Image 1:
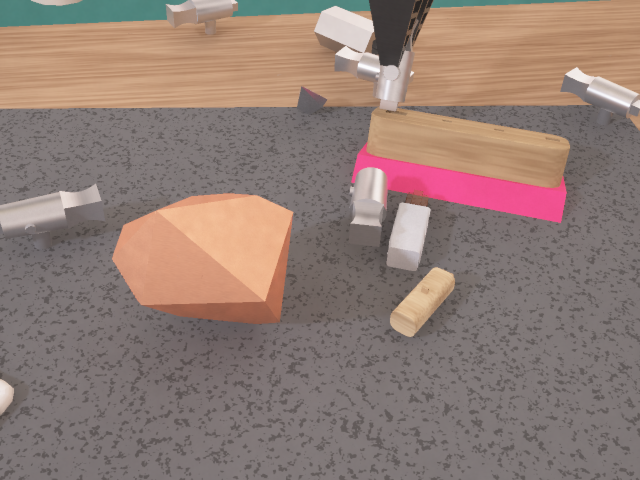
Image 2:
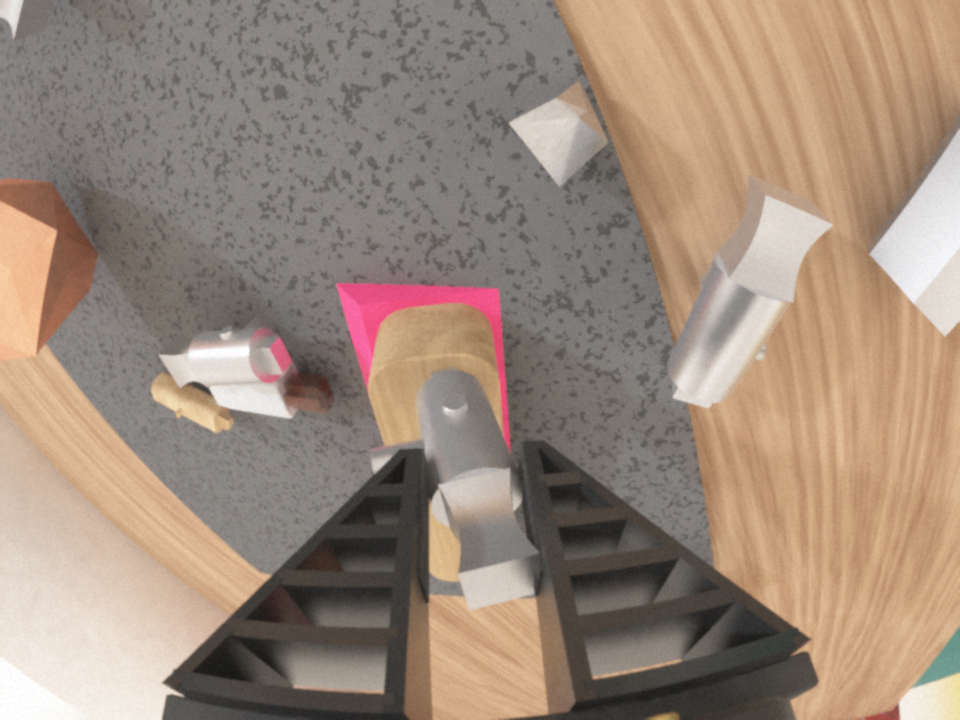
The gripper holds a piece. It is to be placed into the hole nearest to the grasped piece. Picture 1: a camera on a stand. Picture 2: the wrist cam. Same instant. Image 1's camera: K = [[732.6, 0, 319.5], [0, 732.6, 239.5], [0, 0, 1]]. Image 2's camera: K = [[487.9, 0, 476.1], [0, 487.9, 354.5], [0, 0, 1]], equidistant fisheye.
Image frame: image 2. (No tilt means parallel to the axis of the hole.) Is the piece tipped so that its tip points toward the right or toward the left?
Its tip points toward the left.
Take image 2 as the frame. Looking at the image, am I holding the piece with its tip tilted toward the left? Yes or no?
Yes
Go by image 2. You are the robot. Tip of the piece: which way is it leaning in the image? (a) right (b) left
b
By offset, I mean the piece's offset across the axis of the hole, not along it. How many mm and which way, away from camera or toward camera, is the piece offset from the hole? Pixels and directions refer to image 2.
5.2 mm toward the camera.
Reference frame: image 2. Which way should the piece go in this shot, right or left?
It should go right.
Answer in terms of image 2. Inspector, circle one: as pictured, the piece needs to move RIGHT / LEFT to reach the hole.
Right
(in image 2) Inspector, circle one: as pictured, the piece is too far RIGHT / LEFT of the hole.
Left
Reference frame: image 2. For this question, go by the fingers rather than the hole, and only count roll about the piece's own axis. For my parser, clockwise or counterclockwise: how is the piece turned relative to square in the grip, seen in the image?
counterclockwise
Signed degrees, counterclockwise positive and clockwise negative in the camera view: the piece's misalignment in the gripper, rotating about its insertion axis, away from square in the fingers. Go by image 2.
4°
